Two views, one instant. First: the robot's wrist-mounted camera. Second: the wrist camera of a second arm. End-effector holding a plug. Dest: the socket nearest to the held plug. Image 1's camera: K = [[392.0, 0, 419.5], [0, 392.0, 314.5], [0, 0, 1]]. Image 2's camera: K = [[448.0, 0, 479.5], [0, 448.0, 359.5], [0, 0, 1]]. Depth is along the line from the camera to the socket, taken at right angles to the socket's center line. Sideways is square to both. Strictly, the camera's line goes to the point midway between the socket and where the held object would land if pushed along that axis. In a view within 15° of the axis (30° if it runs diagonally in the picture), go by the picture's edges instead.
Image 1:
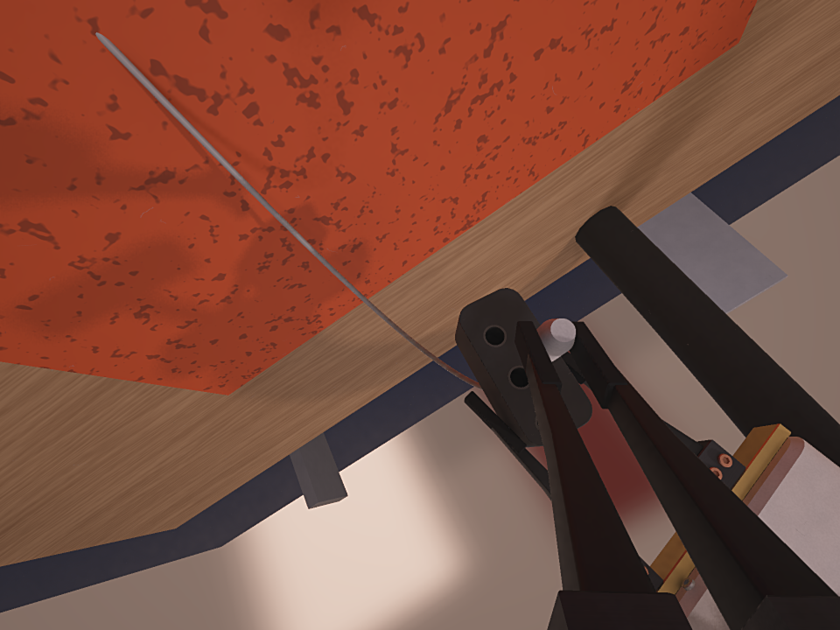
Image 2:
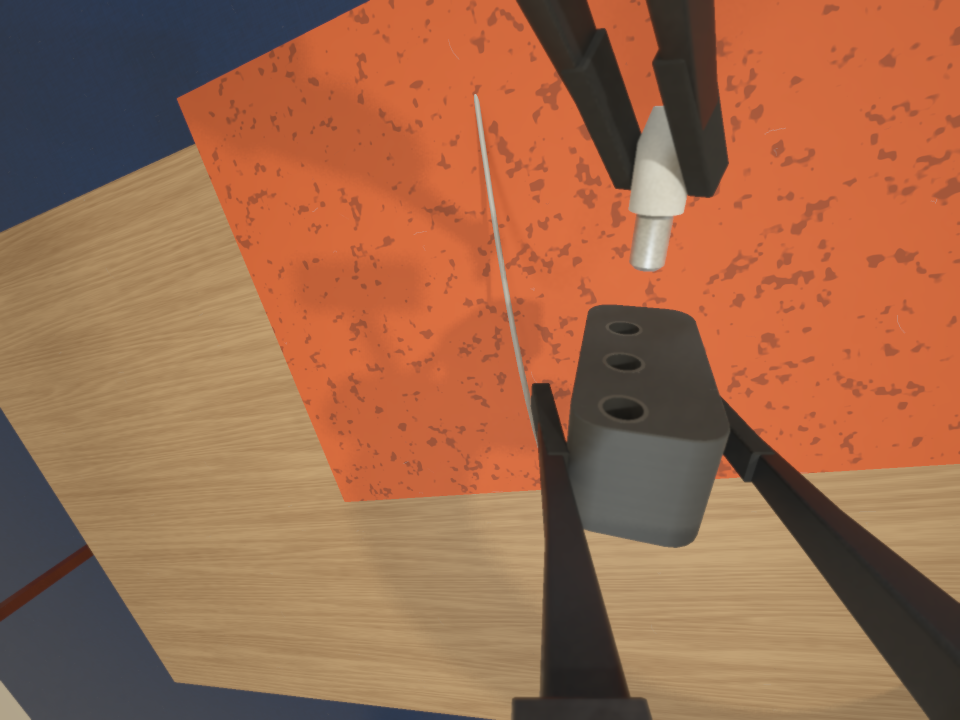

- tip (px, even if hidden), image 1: (533, 355)
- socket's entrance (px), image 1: (520, 377)
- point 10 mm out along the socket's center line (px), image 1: (525, 373)
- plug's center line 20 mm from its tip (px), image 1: (548, 342)
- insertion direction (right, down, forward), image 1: [0.02, 0.34, 0.94]
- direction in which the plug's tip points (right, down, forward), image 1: [0.01, 0.33, 0.95]
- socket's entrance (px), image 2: (623, 362)
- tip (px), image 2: (645, 267)
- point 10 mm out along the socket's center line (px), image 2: (628, 328)
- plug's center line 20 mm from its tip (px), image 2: (660, 183)
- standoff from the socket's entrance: 25.5 mm
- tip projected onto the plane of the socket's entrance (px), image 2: (631, 356)
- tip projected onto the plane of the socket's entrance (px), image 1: (519, 368)
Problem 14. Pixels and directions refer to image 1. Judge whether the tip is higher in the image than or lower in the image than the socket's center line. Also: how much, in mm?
higher, 4.2 mm
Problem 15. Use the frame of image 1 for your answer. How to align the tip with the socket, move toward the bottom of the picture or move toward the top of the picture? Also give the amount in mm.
down, 4.2 mm
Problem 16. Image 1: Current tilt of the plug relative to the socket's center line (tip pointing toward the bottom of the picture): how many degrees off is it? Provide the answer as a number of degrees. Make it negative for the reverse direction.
-1
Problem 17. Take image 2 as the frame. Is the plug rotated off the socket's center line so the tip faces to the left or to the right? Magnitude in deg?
0 degrees
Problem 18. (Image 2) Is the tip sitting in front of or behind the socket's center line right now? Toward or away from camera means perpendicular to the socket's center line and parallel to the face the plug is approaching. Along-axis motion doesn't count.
behind
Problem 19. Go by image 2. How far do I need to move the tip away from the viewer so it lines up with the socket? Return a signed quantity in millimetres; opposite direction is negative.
-3.8
